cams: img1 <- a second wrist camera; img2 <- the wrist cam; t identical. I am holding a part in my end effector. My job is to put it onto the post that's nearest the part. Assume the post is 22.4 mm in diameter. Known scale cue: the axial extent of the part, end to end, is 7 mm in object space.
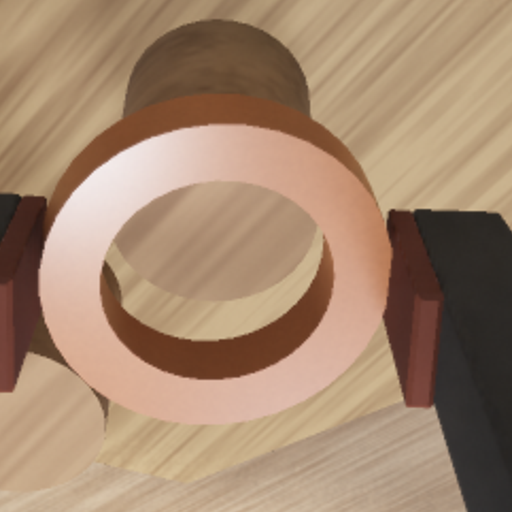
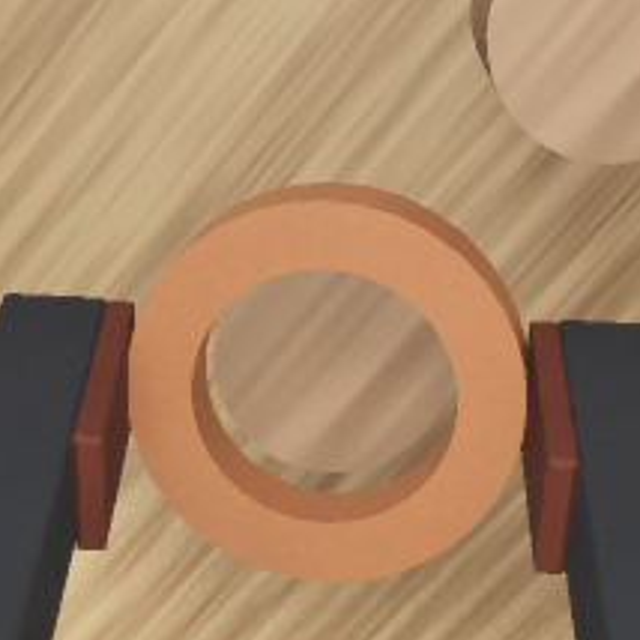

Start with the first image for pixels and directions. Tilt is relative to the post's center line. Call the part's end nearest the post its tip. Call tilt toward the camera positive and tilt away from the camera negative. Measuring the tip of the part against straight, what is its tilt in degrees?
-3°
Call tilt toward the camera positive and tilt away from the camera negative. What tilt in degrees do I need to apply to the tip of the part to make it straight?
+3°
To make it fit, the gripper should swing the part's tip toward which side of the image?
Right
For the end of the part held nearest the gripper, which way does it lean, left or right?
right
